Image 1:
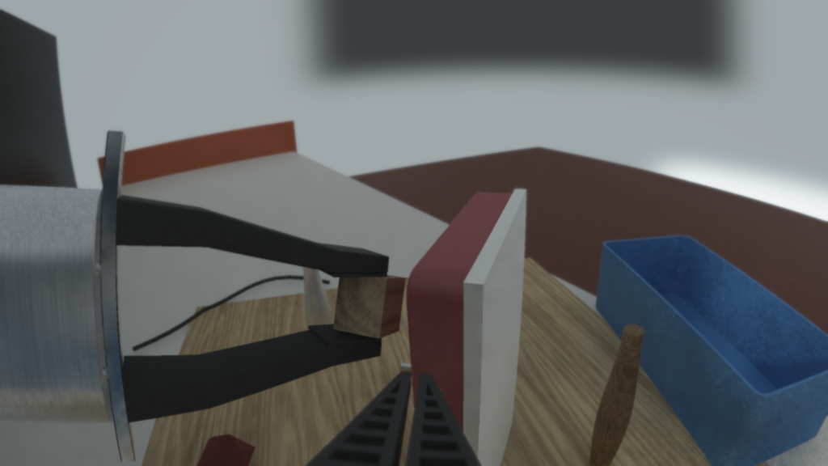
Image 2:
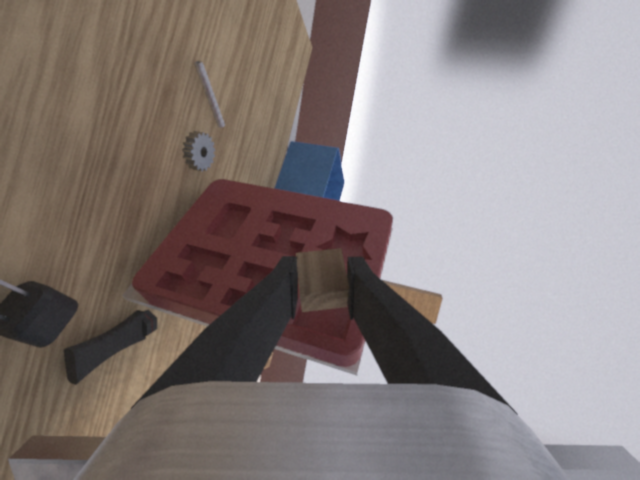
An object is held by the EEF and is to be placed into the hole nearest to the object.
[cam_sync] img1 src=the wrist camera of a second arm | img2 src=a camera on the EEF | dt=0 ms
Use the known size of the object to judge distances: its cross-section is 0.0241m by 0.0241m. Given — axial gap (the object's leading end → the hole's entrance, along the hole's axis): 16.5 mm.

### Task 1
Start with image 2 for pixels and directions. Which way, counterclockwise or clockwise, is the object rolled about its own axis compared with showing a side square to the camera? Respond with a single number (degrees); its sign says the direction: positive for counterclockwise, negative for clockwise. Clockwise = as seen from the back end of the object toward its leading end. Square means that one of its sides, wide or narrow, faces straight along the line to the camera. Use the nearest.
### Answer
7
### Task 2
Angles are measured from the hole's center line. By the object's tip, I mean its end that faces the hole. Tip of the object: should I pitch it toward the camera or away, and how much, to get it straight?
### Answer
Toward, 3°
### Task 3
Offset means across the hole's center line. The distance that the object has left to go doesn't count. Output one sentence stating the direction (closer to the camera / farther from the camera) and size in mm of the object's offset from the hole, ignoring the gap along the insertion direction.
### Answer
The object is 2 mm farther from the camera.
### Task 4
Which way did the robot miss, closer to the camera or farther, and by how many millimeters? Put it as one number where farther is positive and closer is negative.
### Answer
+2 mm
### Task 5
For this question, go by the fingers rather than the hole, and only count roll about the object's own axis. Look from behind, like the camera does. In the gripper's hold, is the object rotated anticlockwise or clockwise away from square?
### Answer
It's rotated anticlockwise by 7 degrees.
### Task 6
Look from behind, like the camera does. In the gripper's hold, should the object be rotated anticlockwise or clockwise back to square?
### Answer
It should be rotated clockwise by 7 degrees.
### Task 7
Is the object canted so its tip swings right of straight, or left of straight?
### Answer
Left
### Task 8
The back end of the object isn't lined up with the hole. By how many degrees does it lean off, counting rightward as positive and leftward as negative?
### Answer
+2°
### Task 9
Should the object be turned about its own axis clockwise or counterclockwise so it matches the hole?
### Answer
Clockwise
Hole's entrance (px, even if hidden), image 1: [429, 310]
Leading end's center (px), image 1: [393, 306]
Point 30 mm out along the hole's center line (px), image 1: [362, 300]
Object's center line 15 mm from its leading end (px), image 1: [360, 300]
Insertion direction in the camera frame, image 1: [0.94, 0.07, -0.34]
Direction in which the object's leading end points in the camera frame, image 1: [0.95, 0.11, -0.29]
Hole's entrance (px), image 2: [324, 306]
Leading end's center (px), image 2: [321, 289]
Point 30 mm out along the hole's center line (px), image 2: [322, 279]
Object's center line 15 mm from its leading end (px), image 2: [321, 275]
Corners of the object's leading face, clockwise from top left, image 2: [298, 273], [339, 268], [346, 306], [302, 312]
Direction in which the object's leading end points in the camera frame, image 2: [0.02, 0.59, 0.80]
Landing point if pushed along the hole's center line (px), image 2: [323, 303]
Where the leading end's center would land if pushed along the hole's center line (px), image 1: [430, 311]
